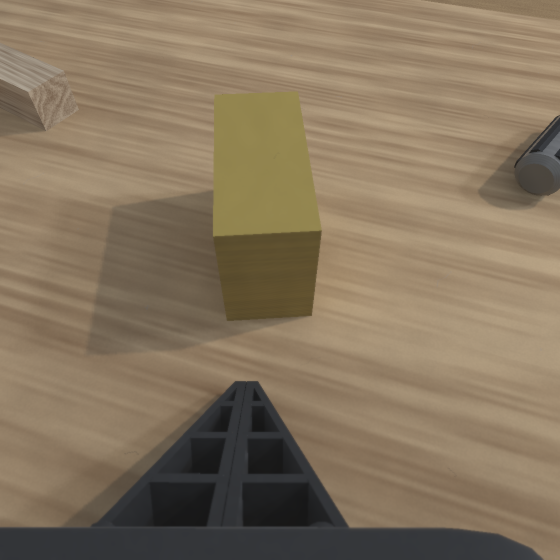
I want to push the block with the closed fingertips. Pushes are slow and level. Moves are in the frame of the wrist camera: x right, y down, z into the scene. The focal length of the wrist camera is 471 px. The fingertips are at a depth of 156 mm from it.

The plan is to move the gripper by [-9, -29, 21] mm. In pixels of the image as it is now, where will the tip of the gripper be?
[227, 299]

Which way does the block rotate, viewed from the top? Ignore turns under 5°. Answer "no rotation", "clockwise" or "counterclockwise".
clockwise

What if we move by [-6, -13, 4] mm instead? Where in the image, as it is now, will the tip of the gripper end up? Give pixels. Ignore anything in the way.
[228, 346]
